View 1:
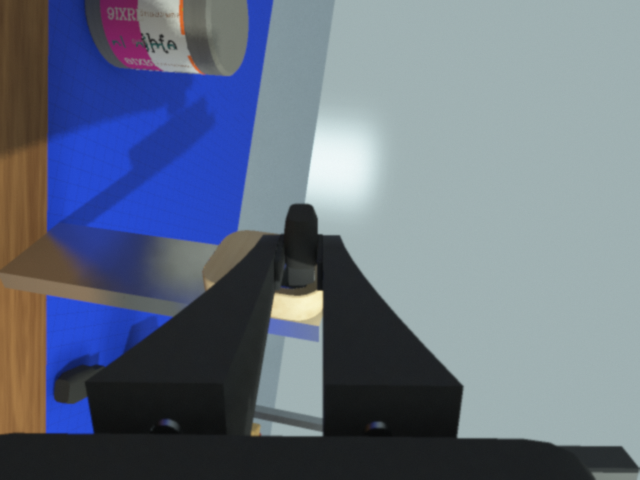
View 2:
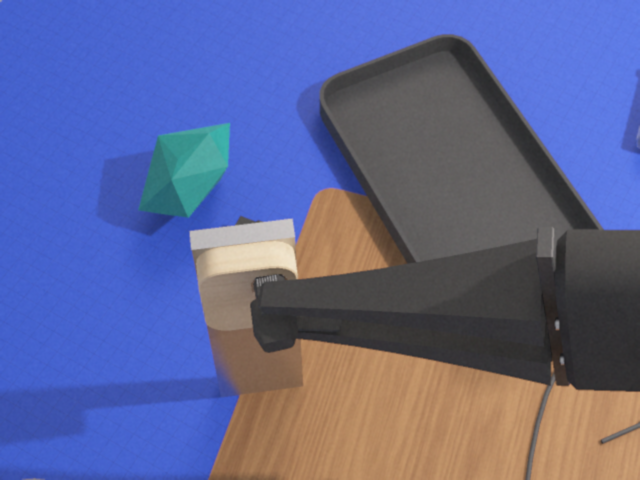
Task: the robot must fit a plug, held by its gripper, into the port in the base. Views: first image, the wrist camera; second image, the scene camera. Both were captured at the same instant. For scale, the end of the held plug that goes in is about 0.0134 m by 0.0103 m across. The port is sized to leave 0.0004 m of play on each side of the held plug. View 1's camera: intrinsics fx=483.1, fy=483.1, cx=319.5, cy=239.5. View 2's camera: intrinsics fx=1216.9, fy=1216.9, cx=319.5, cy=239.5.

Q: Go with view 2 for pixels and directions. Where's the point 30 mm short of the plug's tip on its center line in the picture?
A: [277, 343]
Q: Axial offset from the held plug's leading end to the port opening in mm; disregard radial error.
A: 1.3 mm
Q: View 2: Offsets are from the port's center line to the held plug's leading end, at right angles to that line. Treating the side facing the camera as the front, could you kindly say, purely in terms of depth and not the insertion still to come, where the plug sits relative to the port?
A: In front of it
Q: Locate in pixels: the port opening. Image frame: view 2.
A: [269, 282]
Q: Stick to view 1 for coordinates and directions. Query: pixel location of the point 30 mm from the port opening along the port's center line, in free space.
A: [292, 216]
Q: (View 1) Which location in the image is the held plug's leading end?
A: [302, 275]
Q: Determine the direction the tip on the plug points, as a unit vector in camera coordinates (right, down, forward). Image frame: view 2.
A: [-0.14, -0.85, 0.52]
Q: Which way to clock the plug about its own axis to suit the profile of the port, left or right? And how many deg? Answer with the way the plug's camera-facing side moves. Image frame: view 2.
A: right, 12.4 deg
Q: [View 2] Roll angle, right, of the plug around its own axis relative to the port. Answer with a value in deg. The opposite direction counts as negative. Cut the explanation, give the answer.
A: -12.4
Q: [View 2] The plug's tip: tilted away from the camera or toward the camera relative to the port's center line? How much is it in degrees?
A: 0.0 deg
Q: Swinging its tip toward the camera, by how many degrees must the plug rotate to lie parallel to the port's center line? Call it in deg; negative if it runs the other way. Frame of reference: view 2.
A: 0.0
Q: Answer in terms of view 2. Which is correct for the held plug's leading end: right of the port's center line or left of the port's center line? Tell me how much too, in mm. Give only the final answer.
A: 0.0 mm
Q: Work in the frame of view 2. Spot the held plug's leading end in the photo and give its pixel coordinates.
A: [269, 281]
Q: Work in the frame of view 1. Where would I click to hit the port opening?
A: [294, 277]
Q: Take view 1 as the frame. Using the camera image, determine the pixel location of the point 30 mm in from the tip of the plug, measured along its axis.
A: [301, 214]
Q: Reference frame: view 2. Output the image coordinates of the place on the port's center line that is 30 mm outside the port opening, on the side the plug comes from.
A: [277, 344]
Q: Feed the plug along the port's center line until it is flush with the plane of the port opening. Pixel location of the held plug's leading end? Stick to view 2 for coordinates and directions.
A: [268, 278]
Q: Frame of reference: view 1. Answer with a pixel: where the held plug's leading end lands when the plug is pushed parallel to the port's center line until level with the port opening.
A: [302, 278]
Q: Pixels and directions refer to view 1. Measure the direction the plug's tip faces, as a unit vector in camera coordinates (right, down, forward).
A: [-0.01, 0.83, 0.57]
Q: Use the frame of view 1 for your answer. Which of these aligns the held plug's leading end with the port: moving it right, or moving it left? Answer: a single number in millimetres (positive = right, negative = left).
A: -3.3
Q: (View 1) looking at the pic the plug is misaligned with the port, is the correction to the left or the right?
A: to the left
